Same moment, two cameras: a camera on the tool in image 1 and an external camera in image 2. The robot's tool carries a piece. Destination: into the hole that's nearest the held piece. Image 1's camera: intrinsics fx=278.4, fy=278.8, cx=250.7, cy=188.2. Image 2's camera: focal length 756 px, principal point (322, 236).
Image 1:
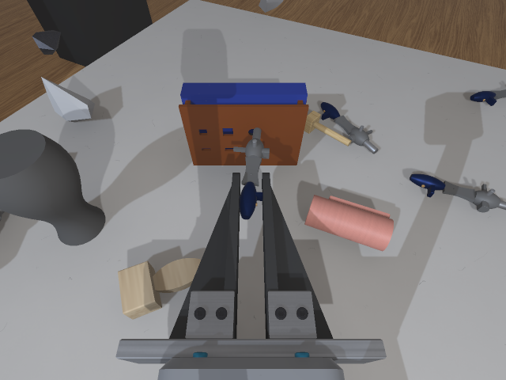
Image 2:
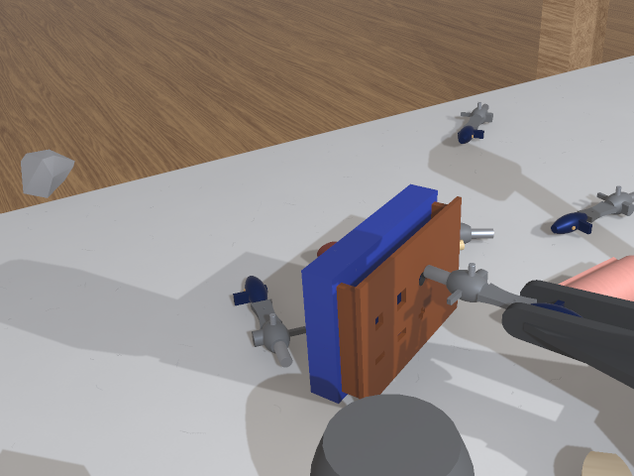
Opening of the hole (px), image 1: (252, 132)
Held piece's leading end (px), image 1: (257, 130)
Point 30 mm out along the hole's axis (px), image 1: (252, 168)
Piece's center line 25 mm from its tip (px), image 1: (253, 160)
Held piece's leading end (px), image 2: (427, 270)
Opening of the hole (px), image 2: (422, 278)
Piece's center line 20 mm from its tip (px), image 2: (473, 288)
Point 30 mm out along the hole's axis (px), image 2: (497, 301)
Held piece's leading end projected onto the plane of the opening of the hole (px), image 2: (426, 270)
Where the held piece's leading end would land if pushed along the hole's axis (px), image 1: (257, 130)
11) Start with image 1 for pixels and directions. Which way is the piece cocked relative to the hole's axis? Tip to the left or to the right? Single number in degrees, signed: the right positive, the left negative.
6
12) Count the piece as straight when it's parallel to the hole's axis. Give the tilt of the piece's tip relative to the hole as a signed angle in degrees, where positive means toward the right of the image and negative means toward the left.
+6°
